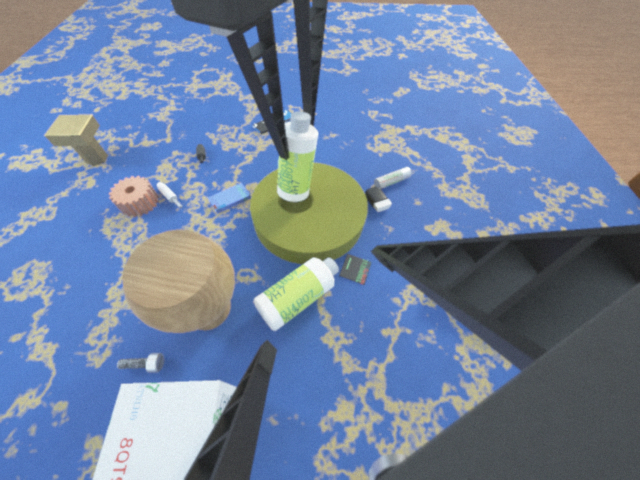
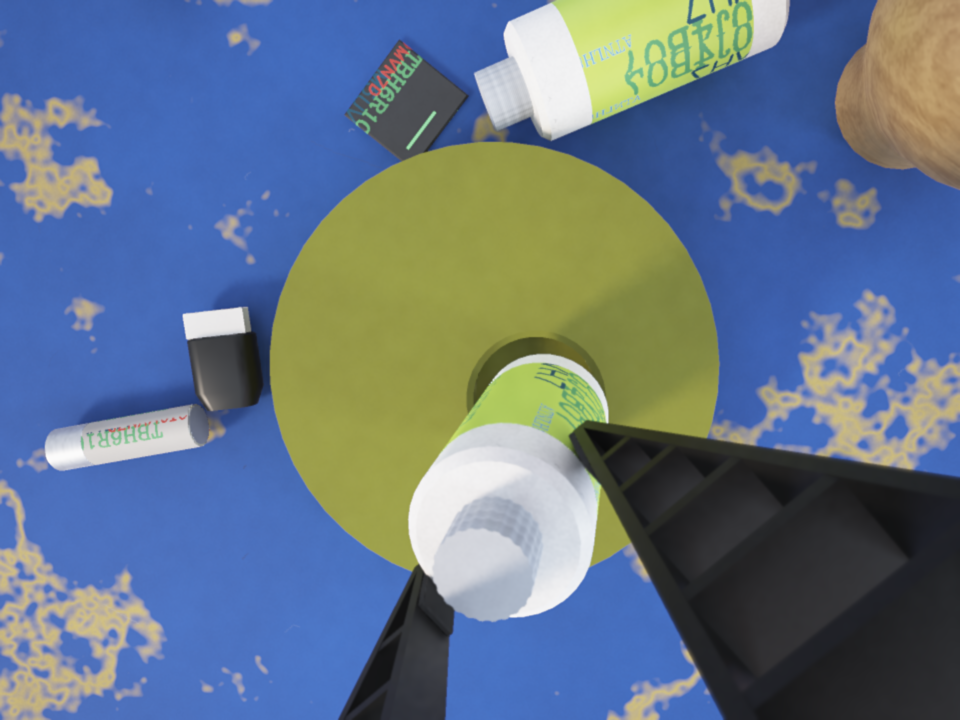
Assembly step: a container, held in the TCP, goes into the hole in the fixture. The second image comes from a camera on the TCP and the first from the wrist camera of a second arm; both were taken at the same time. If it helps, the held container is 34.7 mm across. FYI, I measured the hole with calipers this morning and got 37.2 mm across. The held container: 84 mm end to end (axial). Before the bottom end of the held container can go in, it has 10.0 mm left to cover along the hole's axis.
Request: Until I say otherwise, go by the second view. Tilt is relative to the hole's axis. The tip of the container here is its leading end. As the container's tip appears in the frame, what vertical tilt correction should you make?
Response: Tip tilted down
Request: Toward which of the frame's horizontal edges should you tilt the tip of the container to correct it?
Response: Toward the bottom edge
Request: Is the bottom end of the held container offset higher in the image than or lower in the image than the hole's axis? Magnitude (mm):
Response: Lower, 1.7 mm
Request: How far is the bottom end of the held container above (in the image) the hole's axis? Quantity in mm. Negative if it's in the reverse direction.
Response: -1.7
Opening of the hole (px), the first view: (295, 199)
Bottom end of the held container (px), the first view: (292, 192)
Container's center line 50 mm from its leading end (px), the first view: (297, 151)
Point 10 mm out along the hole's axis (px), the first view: (295, 193)
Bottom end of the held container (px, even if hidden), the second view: (545, 412)
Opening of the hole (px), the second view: (535, 400)
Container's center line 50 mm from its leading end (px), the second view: (516, 488)
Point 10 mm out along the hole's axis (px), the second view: (536, 406)
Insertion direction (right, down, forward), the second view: [0.06, -0.12, 0.99]
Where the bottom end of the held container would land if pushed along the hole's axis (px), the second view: (544, 405)
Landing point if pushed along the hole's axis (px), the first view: (293, 198)
